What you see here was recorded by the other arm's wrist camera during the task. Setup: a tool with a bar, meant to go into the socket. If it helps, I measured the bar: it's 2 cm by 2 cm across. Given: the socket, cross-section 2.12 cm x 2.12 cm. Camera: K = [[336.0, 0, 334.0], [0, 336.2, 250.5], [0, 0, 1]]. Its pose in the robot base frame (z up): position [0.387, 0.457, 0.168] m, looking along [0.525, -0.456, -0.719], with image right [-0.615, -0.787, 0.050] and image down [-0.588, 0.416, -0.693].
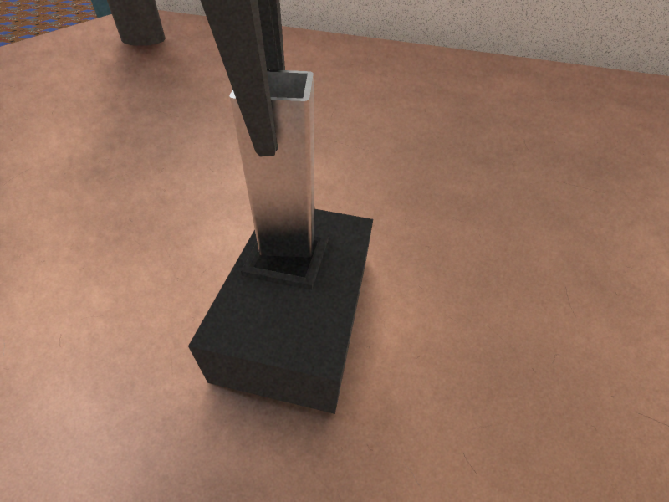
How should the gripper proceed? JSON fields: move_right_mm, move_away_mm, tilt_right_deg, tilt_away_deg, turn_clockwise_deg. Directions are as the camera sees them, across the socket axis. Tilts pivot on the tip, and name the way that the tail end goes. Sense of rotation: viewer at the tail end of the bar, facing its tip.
{"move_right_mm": -0.9, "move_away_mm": 0.7, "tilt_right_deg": 1, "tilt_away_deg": 1, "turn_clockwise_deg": 11}

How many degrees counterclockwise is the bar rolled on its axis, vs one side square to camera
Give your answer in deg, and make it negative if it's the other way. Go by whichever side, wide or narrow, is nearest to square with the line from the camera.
-10

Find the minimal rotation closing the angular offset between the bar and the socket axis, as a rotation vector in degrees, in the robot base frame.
[1, 0, 0]

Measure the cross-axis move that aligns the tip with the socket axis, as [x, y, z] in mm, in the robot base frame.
[1.1, 0.4, 0.0]

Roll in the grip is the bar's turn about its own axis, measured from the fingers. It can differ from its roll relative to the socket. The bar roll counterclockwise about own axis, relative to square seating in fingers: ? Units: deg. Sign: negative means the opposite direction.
0

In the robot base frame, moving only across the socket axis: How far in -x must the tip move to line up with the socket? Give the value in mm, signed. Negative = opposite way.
-1.1
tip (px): (288, 237)
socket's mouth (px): (287, 251)
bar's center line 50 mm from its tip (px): (276, 113)
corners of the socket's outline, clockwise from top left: (271, 230), (318, 238), (304, 275), (253, 265)
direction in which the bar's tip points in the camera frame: [-0.04, 0.68, 0.73]
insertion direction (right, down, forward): [-0.05, 0.69, 0.72]
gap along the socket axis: 8.6 mm
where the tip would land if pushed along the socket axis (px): (289, 252)
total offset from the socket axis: 1.2 mm
